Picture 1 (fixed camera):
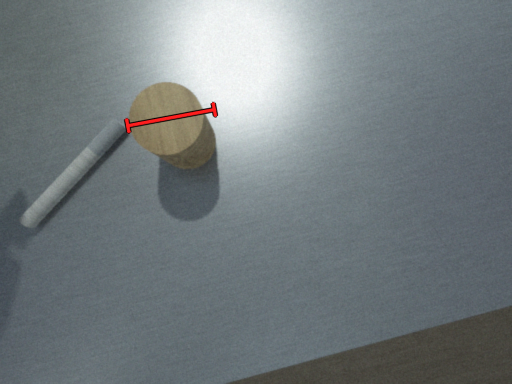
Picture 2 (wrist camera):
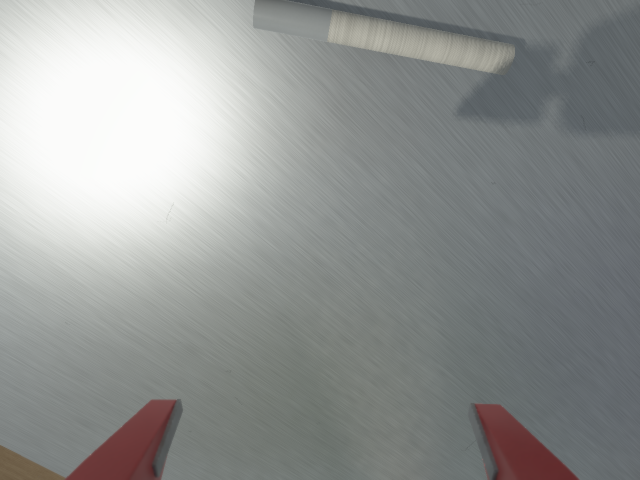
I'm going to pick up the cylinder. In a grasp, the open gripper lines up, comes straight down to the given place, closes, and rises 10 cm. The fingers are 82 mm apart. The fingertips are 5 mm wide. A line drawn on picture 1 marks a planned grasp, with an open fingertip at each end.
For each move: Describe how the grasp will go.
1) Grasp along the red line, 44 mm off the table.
It's held firmly, and lifts cleanly.
